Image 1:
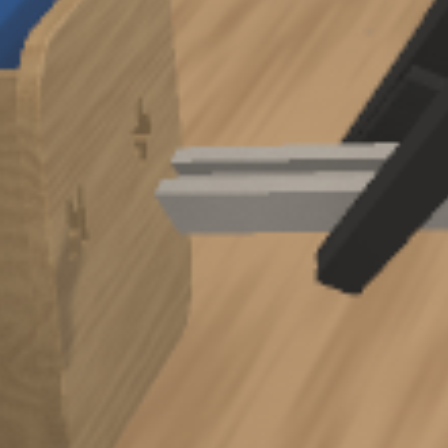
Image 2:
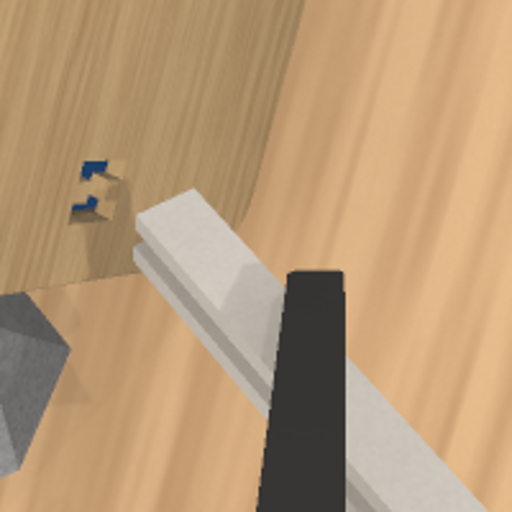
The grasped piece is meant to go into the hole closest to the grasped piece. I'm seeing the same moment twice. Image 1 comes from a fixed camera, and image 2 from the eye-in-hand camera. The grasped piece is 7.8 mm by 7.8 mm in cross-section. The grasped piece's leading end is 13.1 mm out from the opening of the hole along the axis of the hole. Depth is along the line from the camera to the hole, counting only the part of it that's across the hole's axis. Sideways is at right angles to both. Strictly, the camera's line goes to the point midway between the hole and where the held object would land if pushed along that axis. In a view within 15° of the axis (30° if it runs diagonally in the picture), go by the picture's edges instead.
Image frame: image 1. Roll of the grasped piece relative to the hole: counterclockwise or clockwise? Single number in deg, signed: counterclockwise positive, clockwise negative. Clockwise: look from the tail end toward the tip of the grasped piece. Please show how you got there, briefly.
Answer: Across its tip, its midline runs from (166, 214) to (190, 167)
Matched to the hole, that would run from (162, 201) to (194, 180)
So it's rolled about 29° counterclockwise
So: 29
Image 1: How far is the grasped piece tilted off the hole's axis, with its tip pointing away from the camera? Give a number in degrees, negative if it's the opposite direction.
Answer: 20
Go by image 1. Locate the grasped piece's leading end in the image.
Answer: (178, 191)
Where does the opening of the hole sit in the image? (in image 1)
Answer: (76, 221)
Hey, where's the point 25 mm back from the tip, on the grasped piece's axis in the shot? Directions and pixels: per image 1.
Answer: (348, 187)
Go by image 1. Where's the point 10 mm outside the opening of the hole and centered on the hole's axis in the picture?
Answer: (154, 219)
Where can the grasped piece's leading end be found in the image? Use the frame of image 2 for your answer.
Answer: (163, 223)
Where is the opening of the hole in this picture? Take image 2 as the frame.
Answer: (98, 191)
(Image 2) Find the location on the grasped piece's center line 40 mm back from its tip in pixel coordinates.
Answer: (387, 481)
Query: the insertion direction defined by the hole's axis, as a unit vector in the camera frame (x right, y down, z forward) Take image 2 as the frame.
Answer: [-0.83, -0.28, 0.49]
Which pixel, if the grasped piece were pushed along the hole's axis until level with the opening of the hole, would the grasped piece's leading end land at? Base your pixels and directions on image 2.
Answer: (81, 185)
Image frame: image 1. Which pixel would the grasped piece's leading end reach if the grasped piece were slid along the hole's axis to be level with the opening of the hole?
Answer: (76, 194)
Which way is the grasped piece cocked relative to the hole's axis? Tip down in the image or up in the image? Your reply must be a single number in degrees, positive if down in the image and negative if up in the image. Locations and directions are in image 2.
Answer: -20
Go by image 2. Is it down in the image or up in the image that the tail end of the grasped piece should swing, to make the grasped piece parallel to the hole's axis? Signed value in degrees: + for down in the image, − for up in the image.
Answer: -20
